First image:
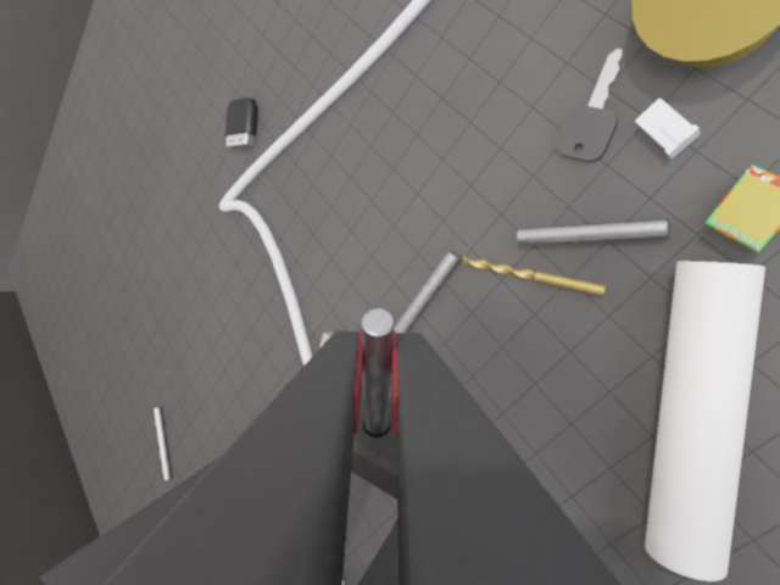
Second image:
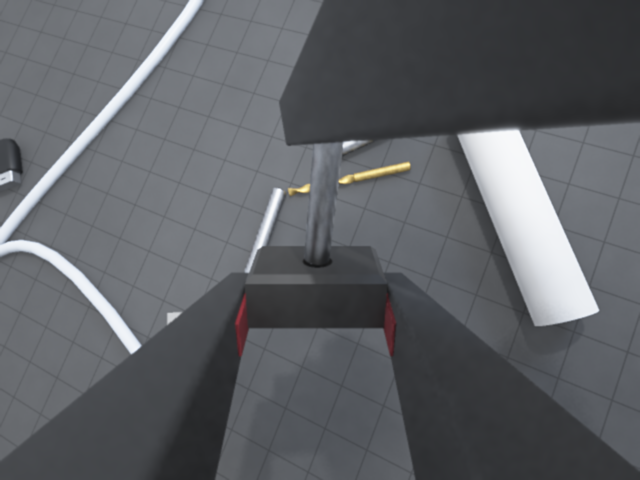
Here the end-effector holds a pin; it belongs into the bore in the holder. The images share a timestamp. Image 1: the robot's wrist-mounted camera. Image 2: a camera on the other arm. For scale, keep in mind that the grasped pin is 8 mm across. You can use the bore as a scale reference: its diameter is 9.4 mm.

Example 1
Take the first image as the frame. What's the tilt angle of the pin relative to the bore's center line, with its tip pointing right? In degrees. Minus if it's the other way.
0
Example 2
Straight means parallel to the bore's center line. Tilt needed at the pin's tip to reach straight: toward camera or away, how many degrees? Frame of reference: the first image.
Toward, 10°
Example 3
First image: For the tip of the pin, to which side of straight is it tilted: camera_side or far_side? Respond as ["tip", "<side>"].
["tip", "far_side"]
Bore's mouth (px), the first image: (376,425)
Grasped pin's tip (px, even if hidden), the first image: (376,423)
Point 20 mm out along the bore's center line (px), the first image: (377,390)
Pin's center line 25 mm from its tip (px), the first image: (377,389)
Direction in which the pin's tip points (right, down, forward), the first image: [-0.02, 0.62, 0.78]
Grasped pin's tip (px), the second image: (316,258)
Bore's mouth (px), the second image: (317,261)
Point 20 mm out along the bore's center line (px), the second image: (317,199)
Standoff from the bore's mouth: 1 mm
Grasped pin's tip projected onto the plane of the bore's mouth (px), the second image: (316,260)
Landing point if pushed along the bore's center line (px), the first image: (376,424)
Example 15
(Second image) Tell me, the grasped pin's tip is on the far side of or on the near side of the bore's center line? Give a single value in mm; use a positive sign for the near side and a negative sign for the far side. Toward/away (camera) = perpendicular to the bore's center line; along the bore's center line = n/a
0
